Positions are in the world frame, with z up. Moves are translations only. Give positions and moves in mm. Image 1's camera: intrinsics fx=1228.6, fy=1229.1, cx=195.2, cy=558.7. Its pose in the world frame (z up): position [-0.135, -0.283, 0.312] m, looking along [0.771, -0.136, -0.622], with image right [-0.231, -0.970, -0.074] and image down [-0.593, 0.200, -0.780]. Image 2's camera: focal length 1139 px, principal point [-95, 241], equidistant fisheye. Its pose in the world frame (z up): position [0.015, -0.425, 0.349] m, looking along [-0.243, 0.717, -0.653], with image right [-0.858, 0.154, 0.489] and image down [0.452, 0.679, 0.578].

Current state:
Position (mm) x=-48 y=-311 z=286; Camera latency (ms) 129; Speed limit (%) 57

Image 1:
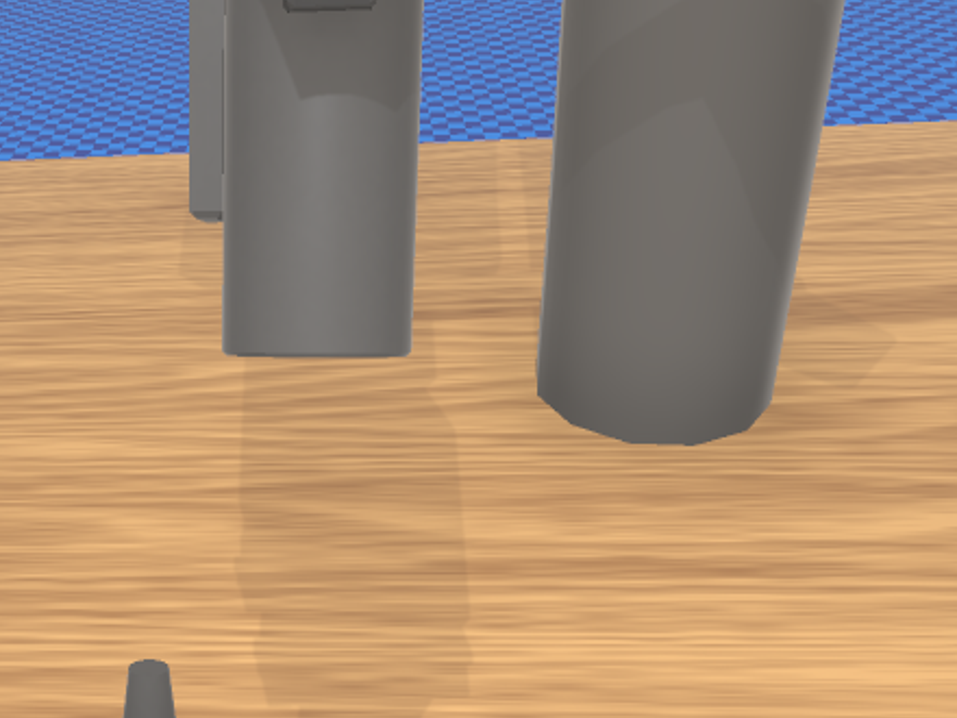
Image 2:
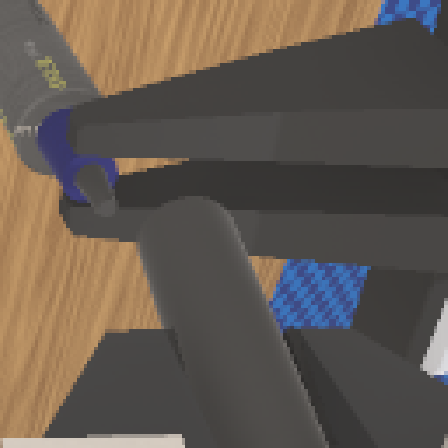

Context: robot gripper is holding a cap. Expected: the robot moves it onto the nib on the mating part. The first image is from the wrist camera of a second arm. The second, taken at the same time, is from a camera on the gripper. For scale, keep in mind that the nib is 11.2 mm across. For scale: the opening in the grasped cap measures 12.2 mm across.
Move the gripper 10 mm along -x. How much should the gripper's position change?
x=-10 y=0 z=0

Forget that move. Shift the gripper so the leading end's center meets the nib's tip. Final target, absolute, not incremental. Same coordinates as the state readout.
x=-52 y=-295 z=262
